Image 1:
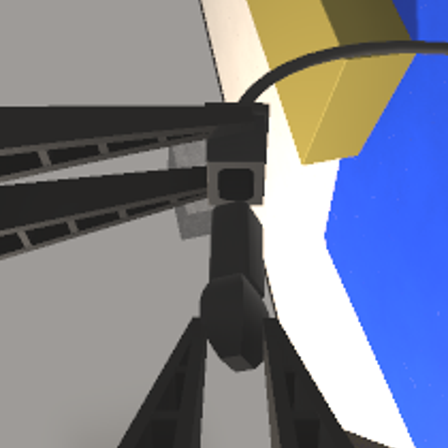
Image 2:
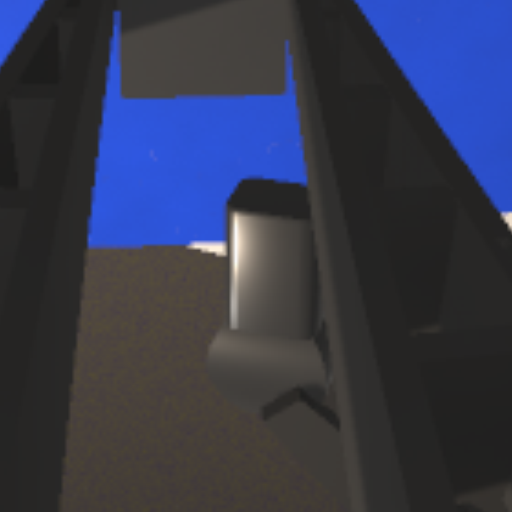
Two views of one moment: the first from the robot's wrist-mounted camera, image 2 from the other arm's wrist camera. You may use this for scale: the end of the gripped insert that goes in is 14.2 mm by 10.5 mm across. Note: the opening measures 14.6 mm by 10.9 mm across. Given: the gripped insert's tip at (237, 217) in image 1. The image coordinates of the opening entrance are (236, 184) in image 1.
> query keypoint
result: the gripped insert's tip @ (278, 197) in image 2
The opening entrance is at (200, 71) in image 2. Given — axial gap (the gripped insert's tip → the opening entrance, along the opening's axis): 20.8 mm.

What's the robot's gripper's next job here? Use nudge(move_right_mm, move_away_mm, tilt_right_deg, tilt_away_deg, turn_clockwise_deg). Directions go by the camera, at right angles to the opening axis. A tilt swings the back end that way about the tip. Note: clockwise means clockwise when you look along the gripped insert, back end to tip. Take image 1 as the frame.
nudge(-0.4, 10.8, 0, 0, 23)
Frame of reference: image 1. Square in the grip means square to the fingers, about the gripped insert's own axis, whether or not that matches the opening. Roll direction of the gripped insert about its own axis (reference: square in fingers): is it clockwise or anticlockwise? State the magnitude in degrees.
23.3° anticlockwise
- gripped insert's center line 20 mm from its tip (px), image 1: (237, 283)
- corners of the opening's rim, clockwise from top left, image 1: (217, 168), (255, 168), (253, 200), (218, 200)
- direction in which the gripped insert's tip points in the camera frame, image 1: [-0.04, -0.77, 0.64]
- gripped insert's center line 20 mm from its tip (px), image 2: (276, 306)
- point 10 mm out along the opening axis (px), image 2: (201, 136)
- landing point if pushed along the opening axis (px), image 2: (280, 68)
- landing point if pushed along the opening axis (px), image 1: (237, 160)
